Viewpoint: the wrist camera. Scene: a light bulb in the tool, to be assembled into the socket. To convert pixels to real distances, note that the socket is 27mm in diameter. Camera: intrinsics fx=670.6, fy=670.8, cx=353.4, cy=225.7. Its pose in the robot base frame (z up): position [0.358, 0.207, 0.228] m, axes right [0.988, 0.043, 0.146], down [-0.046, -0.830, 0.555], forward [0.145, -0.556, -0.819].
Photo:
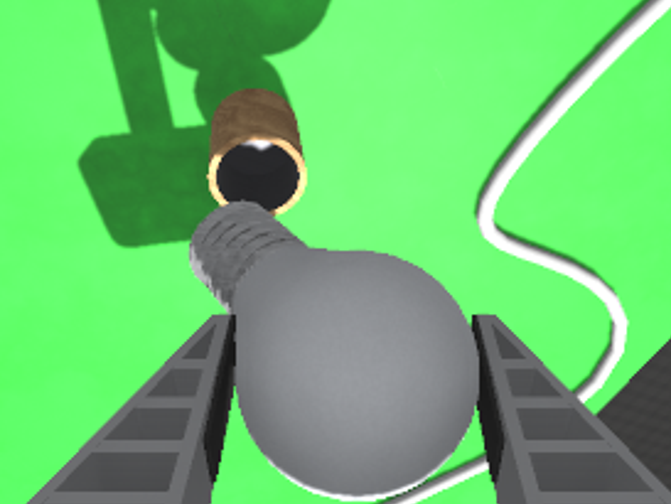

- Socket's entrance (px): (258, 178)
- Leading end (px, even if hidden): (231, 242)
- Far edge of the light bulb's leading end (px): (232, 277)
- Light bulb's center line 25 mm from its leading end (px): (279, 291)
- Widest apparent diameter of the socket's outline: 84 px
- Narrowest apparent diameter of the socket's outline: 72 px
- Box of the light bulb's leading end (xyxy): [189, 202, 269, 279]
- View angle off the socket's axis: 29.7 degrees
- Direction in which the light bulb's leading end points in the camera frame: [-0.59, -0.46, 0.66]
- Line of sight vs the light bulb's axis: 41.6 degrees
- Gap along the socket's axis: 42.2 mm
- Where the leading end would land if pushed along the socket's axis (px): (231, 165)

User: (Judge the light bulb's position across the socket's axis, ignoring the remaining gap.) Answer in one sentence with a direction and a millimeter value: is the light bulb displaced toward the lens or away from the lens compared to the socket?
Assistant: It is displaced 4.6 mm toward the lens.

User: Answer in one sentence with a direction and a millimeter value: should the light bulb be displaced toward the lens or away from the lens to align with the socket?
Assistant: It should be displaced 4.6 mm away from the lens.

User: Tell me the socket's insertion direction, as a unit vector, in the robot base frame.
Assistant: [0.00, 0.00, -1.00]

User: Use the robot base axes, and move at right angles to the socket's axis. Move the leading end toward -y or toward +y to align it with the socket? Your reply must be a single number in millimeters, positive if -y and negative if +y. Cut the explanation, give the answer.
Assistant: 4.8

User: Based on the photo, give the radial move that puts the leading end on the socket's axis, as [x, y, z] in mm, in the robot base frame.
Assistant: [8.2, -4.8, 0.0]
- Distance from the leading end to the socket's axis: 9.5 mm
